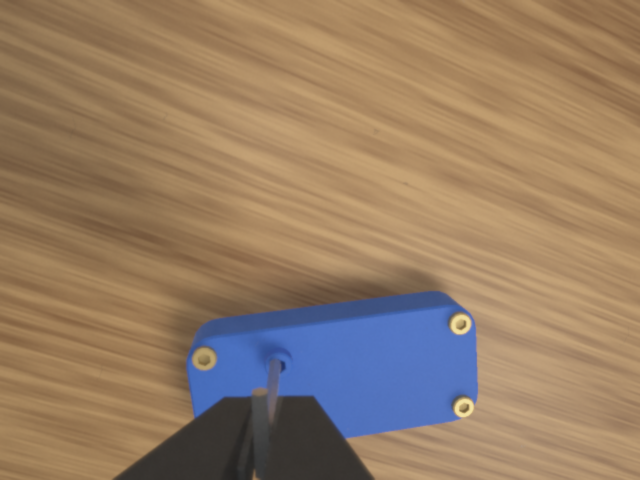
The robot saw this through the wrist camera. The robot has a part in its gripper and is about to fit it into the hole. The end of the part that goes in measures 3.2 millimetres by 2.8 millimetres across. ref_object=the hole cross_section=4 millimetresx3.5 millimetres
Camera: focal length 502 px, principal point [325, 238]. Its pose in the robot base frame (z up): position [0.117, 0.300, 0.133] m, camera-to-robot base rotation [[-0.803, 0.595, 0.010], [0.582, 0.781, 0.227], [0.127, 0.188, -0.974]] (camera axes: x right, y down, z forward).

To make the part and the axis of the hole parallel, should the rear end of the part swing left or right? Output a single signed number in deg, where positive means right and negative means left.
5
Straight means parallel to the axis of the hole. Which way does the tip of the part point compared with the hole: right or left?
Right
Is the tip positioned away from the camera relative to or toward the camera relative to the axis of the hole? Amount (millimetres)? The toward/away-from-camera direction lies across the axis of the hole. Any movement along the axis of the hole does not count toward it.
Toward, 1 mm
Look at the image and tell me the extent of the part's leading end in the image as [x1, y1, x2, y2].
[270, 358, 280, 368]
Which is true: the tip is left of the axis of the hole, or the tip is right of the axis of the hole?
Left
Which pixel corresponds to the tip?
[275, 363]
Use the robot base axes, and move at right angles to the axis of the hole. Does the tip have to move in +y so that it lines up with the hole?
Yes
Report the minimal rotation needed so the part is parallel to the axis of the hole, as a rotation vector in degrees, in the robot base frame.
[-2, -4, 0]
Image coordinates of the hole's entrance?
[278, 366]
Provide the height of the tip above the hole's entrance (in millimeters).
0 mm
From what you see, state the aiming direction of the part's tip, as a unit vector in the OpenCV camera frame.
[-0.04, -0.20, 0.98]
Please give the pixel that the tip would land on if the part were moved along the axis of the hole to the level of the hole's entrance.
[275, 363]
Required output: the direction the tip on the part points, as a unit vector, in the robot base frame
[-0.07, 0.04, -1.00]
